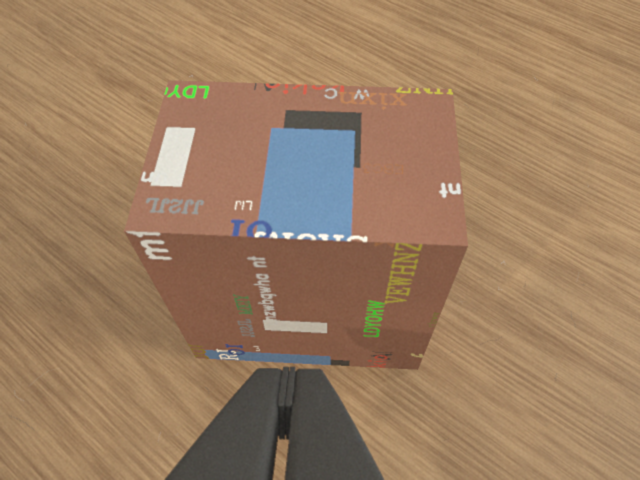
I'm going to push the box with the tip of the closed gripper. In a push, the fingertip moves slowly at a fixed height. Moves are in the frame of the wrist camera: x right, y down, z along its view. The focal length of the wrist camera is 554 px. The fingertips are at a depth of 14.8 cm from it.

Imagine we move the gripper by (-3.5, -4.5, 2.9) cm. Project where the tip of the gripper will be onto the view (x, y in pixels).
(185, 219)

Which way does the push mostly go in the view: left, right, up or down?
up

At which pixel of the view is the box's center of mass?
(307, 241)

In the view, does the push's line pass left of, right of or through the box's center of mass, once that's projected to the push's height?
Left of it

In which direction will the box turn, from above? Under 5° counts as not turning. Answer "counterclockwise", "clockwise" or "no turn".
clockwise
